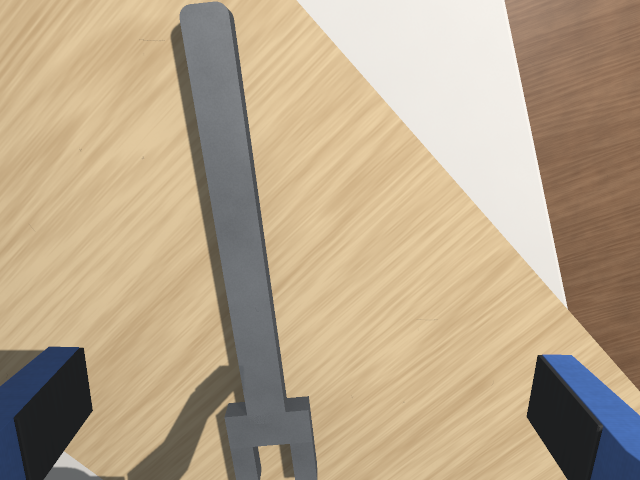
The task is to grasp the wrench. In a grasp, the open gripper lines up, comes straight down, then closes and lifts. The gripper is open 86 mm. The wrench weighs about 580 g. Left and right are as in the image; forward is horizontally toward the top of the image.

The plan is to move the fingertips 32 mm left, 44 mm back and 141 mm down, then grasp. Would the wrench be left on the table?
No

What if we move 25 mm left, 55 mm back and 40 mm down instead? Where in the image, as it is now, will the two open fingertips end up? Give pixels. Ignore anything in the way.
(94, 459) and (371, 463)

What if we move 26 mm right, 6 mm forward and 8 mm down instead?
(227, 329) and (639, 336)

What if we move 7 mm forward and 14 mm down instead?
(114, 312) and (507, 319)

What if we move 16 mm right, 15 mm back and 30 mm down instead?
(212, 362) and (535, 367)
